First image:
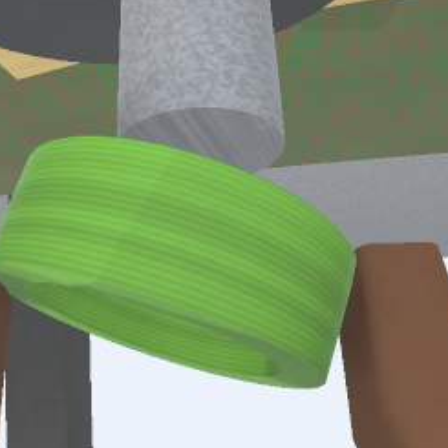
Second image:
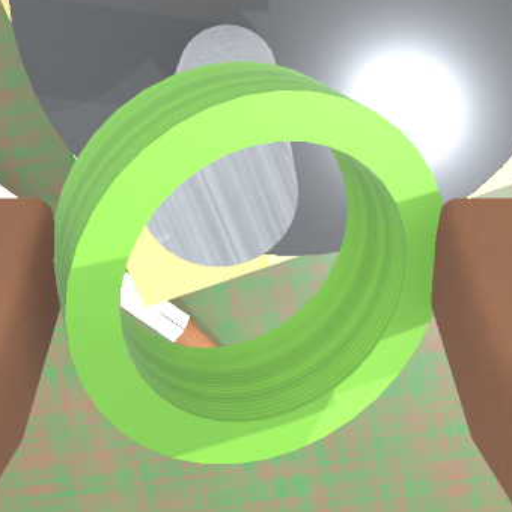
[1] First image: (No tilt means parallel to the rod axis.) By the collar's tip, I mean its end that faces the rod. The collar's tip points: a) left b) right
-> b
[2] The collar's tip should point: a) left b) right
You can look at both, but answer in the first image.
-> a
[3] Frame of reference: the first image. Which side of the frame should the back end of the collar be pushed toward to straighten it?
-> Right
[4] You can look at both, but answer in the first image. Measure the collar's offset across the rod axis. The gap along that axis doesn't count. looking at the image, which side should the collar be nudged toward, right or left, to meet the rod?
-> right
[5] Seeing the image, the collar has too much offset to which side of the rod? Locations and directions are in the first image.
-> The left
